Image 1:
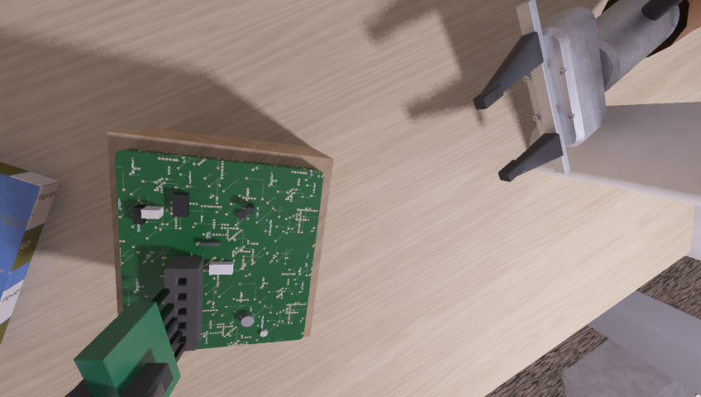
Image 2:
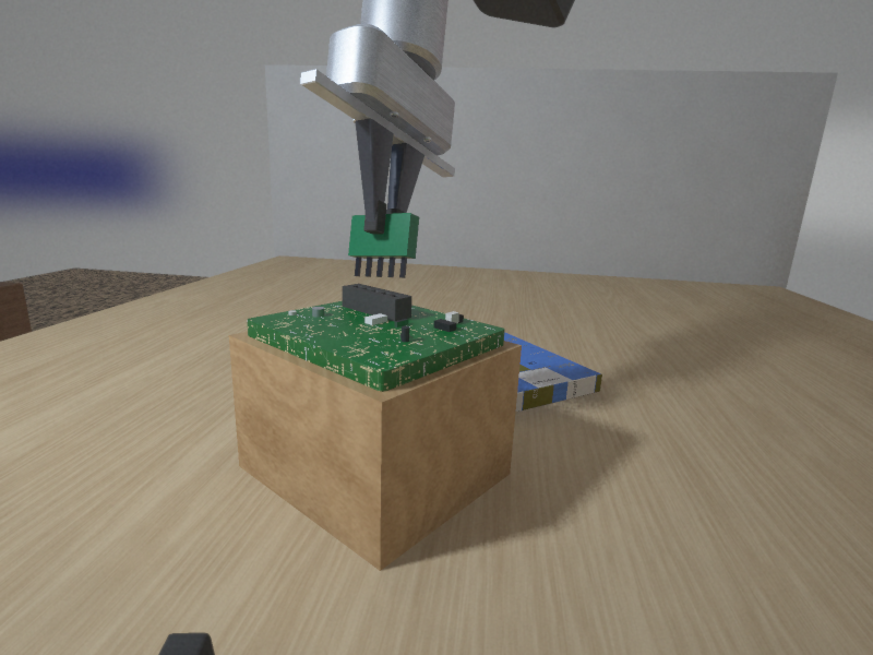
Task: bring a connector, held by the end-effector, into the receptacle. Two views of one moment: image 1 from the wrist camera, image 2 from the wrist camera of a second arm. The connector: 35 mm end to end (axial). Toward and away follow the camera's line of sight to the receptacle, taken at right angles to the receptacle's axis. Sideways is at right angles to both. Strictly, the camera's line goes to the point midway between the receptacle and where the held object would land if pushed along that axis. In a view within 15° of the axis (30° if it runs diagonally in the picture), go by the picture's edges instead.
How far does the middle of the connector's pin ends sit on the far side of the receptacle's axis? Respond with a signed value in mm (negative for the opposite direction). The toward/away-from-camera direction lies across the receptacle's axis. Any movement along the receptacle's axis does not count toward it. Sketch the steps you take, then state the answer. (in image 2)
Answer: Image 2: leading end at (379, 277), receptacle at (375, 290)
Image 1: leading end at (175, 319), receptacle at (181, 311)
Let g be the gap along the axis, d the offset away from image 2's camera, and s the offset to the right in image 2
s ≈ 1.8 mm
In image 2 it looks 7.9 mm out along the axis: 0.98 g + 0.21 d = 7.9
In image 1 it looks 3.2 mm out along the axis: 0.61 g + 0.72 d - 0.31 s = 3.2
Solving: g = 8.5 mm, d = -2.0 mm
Final answer: -2.0
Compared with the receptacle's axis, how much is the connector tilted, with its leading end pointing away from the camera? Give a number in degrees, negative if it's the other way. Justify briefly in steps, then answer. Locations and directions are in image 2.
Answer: If it were straight, the connector would be seen about 79° from end-on
It's seen about 96° from end-on
Its back end leans 96 - 79 = 17° further from the camera, so its leading end points nearer to the camera
Final answer: -17
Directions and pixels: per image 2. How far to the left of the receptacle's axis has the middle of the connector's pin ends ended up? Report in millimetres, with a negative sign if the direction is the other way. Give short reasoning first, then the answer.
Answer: Leading end at (379, 277), receptacle at (375, 290)
Gap along the axis ≈ 8.5 mm
Pushed straight in, it lands at (379, 291)
Its miss has a component of 3.1 px to the right
Scale that way ≈ 1.75 px/mm
Offset = 3.1 / 1.75 = 1.8 mm
Final answer: -1.8
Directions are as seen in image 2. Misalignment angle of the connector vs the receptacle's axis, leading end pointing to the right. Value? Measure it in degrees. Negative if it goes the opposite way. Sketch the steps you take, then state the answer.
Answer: Leading end at (379, 277)
20 mm back along its center line: (382, 242)
If it were straight, that would be at (379, 241)
The difference has a component of 3.2 px to the right
At about 1.78 px/mm, that's 3.2 / 1.78 = 1.8 mm
Its back end leans asin(1.8 / 20) = 5° that way, so its leading end points to the left
Final answer: -5
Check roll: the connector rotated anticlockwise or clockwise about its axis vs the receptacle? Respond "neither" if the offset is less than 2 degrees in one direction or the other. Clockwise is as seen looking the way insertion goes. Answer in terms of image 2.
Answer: Anticlockwise
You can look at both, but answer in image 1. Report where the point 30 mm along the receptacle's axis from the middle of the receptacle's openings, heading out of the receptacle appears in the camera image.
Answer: (157, 364)
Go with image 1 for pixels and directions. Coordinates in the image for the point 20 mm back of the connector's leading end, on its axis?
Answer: (143, 361)
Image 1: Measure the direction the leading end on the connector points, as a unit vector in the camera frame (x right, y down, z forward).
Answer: [-0.01, -0.37, 0.93]
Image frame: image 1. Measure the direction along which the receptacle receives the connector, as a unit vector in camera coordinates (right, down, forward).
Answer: [-0.29, -0.26, 0.92]
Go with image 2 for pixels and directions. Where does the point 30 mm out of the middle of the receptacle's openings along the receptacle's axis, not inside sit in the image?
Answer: (376, 238)
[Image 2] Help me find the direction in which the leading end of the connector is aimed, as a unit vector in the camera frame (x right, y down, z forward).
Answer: [-0.10, 1.00, -0.01]
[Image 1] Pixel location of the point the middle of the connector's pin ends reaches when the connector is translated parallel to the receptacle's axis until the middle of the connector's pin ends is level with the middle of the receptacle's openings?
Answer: (181, 307)
